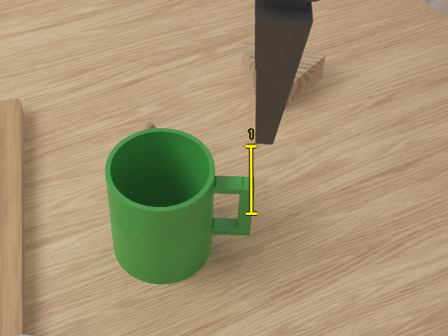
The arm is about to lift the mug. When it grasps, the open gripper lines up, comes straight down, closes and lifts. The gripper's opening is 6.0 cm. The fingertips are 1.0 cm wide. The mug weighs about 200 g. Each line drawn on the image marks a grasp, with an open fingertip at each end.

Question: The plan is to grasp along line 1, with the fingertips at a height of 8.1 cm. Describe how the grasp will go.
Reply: The fingers miss it, and close on air.
